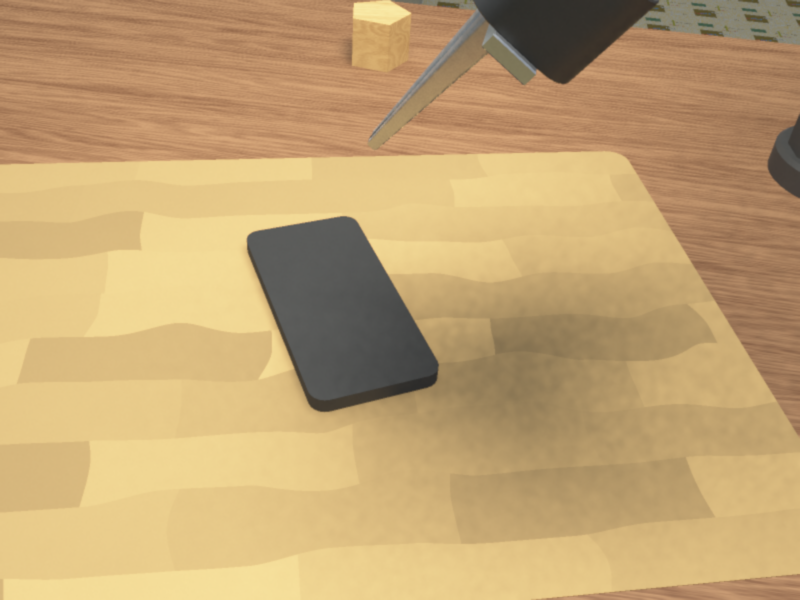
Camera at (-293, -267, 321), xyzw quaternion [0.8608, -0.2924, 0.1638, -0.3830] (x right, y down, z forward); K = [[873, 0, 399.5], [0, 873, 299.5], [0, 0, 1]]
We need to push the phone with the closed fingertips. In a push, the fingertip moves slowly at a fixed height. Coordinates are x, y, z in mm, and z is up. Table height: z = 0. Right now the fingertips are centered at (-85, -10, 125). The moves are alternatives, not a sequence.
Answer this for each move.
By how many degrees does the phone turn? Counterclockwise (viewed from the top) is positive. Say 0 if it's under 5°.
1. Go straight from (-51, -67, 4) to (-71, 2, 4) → -14
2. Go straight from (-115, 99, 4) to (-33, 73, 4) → -38
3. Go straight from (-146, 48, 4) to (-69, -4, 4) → 38
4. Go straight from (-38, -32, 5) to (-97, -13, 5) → -25
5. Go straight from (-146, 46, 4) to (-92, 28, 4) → 0
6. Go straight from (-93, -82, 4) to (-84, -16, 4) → 0
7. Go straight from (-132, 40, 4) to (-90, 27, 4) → 0
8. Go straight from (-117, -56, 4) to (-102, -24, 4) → 0
